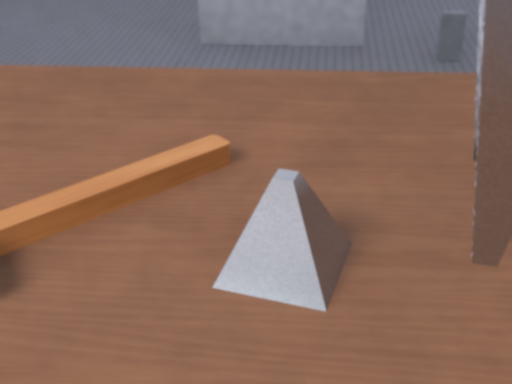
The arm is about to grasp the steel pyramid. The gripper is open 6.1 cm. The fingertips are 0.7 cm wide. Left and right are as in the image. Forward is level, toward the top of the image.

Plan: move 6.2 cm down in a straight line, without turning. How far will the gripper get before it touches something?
All the way
